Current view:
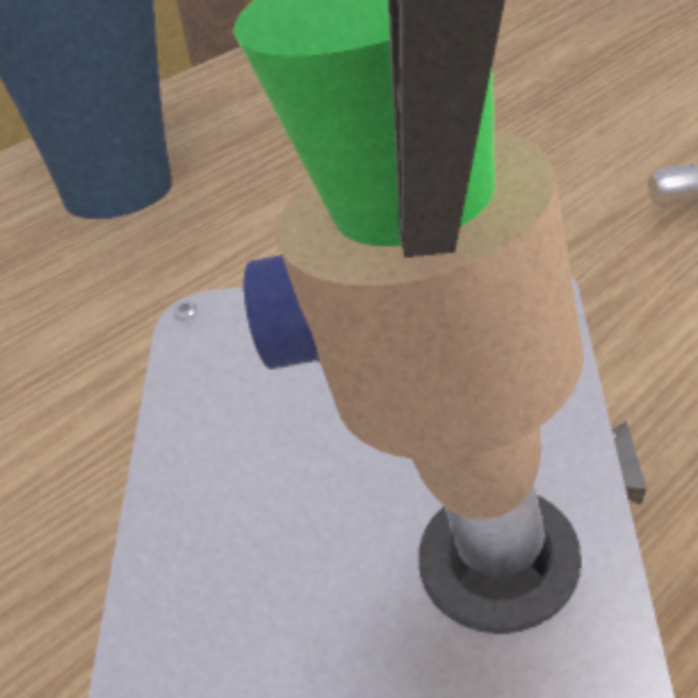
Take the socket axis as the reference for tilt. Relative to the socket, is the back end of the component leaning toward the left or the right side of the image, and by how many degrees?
Toward the left side, 7 degrees
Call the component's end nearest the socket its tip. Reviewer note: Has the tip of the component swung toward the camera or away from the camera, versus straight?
The tip has swung 8° toward the camera.
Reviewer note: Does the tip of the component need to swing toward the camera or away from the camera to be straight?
The tip needs to swing 8° away from the camera.
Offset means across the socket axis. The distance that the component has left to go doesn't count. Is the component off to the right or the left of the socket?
It's off to the right.
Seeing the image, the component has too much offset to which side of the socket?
The right
